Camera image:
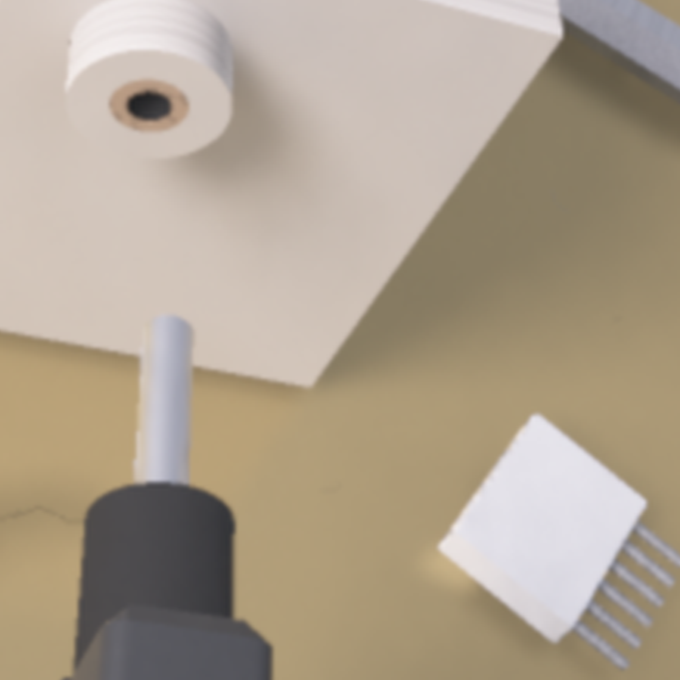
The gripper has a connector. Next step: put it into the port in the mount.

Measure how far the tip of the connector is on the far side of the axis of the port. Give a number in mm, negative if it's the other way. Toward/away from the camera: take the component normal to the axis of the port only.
-2.2

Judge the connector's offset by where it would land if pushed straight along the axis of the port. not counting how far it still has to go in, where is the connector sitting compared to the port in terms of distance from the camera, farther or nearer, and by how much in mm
nearer, 2.2 mm

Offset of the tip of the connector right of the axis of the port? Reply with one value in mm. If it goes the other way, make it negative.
2.4

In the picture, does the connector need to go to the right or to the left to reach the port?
It needs to go to the left.

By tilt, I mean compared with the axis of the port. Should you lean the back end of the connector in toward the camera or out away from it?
away

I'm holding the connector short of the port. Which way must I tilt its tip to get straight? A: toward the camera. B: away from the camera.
A

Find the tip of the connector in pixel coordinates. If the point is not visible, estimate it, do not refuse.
[168, 325]

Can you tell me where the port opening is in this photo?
[149, 106]

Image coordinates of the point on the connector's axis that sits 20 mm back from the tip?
[159, 546]

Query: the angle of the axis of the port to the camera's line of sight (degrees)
49°

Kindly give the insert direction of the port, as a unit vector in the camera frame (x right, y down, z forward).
[-0.03, -0.79, 0.61]

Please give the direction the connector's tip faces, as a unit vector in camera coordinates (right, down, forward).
[-0.03, -0.74, 0.67]

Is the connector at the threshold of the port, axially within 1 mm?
No

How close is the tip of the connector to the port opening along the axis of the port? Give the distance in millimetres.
24.9 mm

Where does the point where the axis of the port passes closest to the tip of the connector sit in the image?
[138, 339]

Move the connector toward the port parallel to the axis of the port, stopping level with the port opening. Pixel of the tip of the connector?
[176, 90]

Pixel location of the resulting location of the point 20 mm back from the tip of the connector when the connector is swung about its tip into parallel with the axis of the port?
[160, 556]
